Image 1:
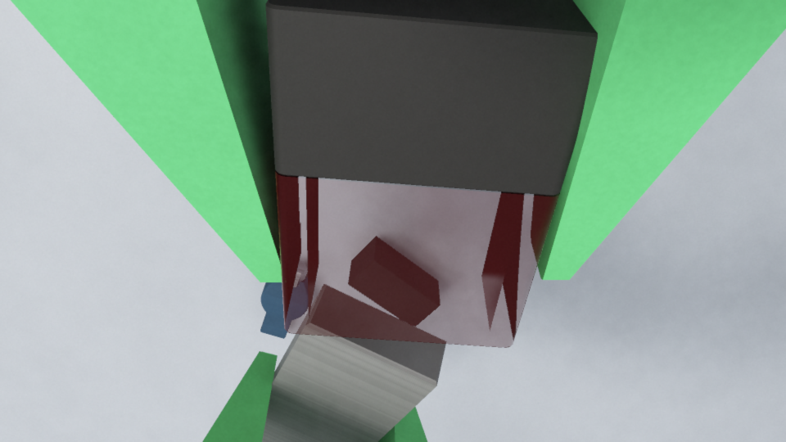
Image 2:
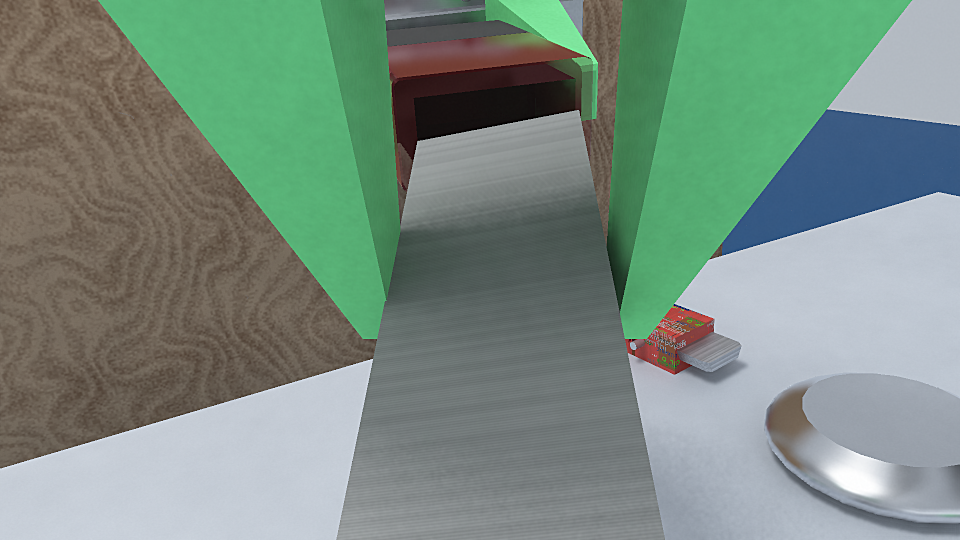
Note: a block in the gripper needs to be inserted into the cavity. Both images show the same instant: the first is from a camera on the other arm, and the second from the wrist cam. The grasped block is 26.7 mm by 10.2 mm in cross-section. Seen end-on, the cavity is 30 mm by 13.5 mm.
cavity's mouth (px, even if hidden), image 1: [400, 296]
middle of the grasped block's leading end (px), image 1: [380, 332]
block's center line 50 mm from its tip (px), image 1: [306, 428]
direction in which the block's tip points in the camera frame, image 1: [0.39, -0.61, -0.69]
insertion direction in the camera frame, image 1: [0.08, -0.79, -0.61]
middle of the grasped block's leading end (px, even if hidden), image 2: [503, 151]
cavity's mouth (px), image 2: [498, 125]
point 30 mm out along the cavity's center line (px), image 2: [563, 179]
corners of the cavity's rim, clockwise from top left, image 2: [413, 97], [575, 78], [574, 150], [420, 172]
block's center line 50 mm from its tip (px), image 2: [503, 368]
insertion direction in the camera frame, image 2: [-0.29, -0.44, 0.85]
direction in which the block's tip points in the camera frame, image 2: [0.02, -0.62, 0.79]
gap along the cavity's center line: 10.9 mm
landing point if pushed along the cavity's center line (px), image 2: [483, 134]
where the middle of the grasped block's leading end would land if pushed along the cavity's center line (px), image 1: [384, 290]
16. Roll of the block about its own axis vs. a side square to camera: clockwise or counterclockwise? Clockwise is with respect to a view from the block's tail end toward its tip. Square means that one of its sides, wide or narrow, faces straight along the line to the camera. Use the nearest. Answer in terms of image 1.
clockwise
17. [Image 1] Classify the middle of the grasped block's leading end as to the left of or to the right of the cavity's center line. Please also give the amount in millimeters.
left, 2.9 mm
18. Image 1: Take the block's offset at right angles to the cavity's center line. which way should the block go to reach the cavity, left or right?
right
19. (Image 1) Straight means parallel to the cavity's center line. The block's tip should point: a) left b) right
a
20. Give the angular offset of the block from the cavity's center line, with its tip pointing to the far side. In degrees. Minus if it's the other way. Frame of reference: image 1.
-9
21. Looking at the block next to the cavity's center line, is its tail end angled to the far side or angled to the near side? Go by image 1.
far side
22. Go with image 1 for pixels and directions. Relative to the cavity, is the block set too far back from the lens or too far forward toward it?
Too far back from the lens, 1.0 mm.
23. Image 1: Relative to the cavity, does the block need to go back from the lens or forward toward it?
Forward toward the lens, 1.0 mm.
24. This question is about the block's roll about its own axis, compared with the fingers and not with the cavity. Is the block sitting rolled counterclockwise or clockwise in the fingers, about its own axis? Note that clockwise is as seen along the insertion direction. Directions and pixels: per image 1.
counterclockwise
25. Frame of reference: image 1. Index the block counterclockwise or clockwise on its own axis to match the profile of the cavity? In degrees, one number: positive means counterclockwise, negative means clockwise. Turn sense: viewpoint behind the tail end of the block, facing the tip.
-11
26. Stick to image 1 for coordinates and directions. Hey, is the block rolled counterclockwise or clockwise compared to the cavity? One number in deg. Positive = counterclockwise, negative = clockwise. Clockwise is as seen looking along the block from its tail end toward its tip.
11
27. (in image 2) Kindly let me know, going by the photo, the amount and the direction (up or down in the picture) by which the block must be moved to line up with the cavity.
Up, 1.3 mm
